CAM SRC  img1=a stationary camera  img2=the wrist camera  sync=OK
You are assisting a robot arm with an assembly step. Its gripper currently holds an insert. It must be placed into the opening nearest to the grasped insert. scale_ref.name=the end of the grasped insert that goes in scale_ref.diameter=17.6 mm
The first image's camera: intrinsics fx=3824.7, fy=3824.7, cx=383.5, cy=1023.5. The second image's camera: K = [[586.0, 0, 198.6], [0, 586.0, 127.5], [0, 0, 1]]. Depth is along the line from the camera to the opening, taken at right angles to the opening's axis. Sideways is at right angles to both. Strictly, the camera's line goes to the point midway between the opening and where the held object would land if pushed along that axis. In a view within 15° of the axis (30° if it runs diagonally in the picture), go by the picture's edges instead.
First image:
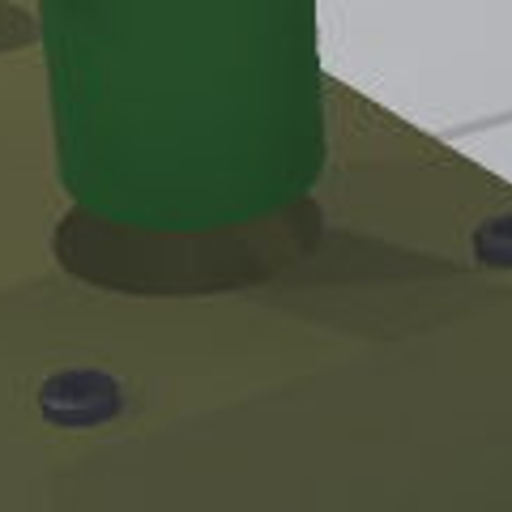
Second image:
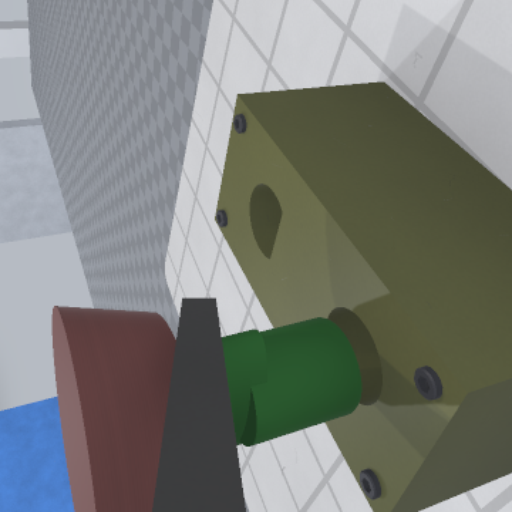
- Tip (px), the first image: (193, 171)
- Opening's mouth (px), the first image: (188, 231)
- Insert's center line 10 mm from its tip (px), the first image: (179, 28)
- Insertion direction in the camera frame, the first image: [0.05, 0.78, 0.62]
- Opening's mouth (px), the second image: (351, 355)
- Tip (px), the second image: (334, 363)
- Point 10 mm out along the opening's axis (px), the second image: (307, 367)
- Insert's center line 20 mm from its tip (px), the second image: (239, 390)
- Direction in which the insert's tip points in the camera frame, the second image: [0.93, -0.10, 0.35]
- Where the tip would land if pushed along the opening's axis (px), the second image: (354, 358)
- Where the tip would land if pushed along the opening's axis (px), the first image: (199, 235)

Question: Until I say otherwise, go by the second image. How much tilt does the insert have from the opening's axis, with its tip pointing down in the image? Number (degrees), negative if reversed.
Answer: 0

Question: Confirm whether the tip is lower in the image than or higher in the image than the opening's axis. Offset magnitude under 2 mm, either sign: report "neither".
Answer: neither

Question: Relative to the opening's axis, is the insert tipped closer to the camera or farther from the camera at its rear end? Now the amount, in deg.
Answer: 0°

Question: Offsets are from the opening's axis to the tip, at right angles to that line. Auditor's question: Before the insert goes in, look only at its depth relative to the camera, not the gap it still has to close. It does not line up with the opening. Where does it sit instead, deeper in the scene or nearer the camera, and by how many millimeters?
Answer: Nearer the camera, 0.7 mm

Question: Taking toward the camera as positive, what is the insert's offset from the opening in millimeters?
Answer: 0.7 mm

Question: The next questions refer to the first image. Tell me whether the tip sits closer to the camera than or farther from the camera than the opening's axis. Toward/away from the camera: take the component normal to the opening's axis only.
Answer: Closer

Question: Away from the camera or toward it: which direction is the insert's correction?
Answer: Away from the camera.
